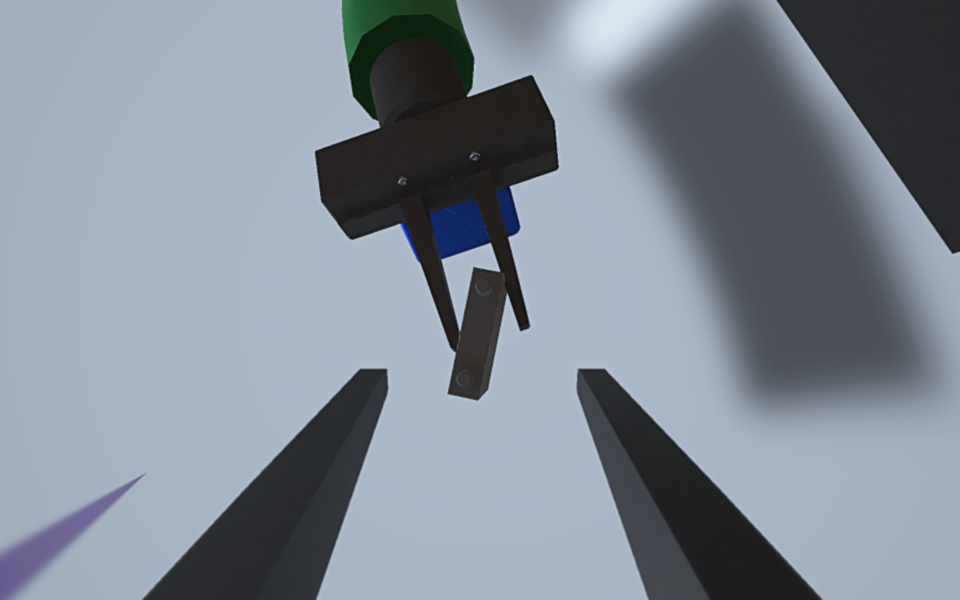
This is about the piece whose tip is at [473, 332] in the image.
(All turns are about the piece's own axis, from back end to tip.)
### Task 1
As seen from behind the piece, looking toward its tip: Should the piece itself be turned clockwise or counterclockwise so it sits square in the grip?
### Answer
clockwise
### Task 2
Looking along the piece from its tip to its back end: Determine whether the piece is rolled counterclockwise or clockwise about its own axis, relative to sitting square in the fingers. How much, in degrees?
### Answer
clockwise, 29°
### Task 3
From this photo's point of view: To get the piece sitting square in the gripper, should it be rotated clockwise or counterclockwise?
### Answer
counterclockwise
